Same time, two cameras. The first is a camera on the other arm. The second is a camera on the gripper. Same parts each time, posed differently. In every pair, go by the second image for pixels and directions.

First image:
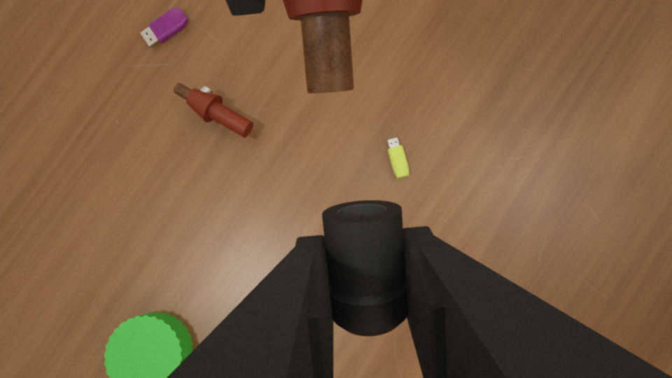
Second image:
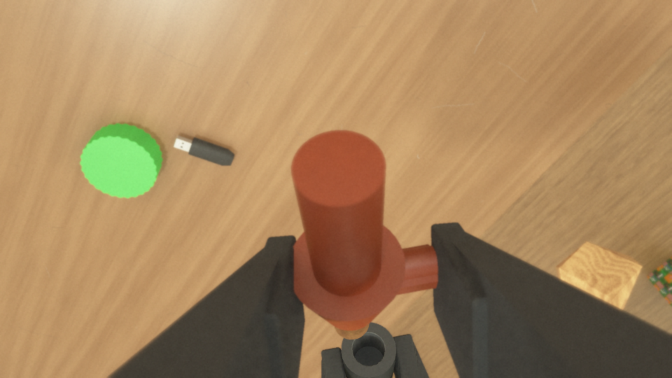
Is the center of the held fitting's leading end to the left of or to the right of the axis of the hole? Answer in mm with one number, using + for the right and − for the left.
-4.0

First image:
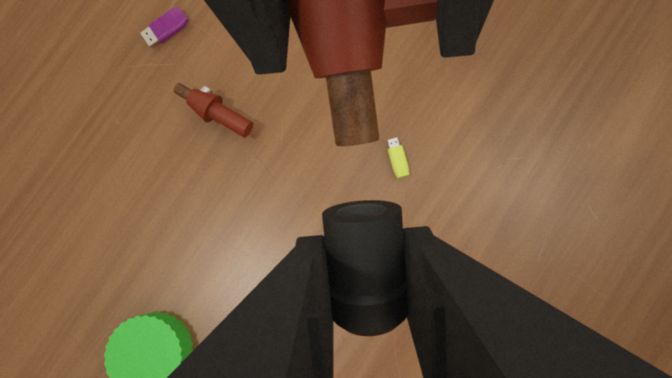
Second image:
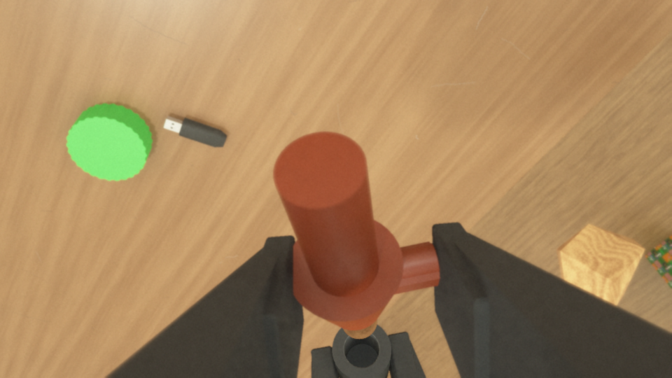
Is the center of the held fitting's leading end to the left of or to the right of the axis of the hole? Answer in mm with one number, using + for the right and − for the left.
-0.2
